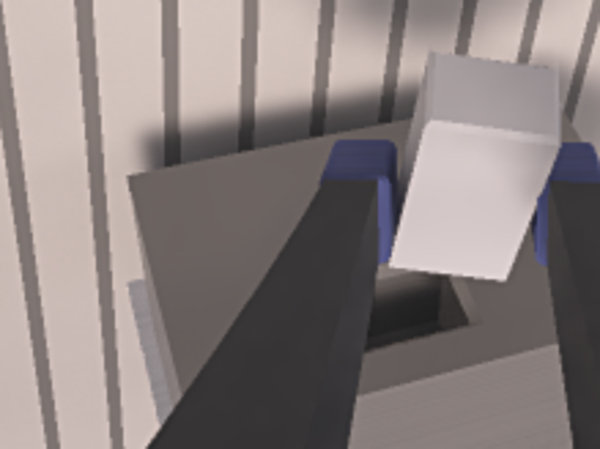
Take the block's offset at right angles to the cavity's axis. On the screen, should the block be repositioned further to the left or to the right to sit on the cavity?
It should be repositioned further to the left.
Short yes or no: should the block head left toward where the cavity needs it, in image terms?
Yes
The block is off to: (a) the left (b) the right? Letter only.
b
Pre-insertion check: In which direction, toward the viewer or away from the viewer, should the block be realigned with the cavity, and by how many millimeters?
Away from the viewer, 4.9 mm
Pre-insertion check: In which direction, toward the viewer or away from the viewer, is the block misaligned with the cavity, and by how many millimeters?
Toward the viewer, 4.9 mm
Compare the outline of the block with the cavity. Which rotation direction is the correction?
Counterclockwise
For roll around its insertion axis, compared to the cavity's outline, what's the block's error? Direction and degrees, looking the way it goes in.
Clockwise 21°
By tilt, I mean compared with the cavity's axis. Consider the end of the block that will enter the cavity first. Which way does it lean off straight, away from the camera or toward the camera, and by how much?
Away from the camera, 9°
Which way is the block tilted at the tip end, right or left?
Left
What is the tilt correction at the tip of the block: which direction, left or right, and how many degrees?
Right, 7°
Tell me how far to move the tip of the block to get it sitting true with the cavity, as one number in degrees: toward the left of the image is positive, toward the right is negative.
-7°
